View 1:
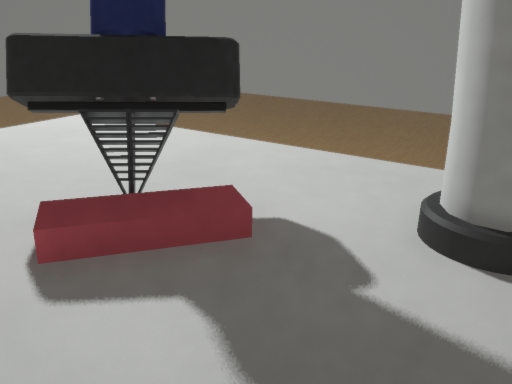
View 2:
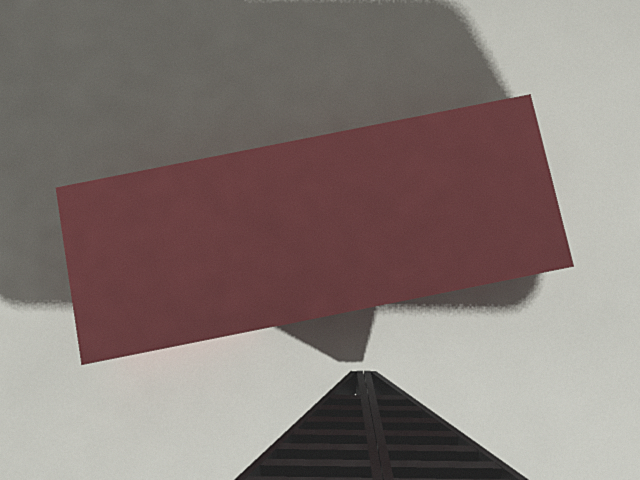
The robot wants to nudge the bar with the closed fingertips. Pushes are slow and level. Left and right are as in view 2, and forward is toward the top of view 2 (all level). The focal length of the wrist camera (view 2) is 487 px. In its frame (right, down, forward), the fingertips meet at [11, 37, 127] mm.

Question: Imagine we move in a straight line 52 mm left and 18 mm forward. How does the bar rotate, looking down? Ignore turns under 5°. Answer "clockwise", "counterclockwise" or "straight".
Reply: clockwise
